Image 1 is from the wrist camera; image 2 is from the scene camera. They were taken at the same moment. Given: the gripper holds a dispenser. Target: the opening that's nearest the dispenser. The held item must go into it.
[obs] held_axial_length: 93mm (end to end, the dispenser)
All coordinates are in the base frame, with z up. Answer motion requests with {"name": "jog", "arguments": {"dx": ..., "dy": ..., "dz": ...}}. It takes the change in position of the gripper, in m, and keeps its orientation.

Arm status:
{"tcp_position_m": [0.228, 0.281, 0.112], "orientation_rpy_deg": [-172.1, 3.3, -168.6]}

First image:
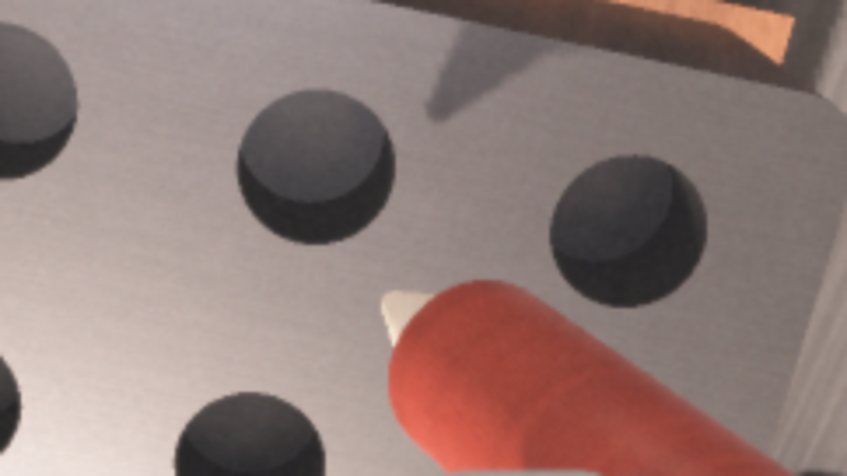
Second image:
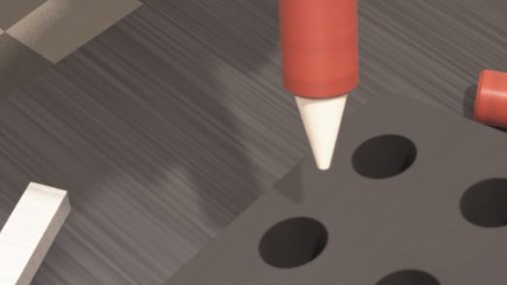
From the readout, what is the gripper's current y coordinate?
0.281 m
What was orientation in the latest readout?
[-172.1, 3.3, -168.6]
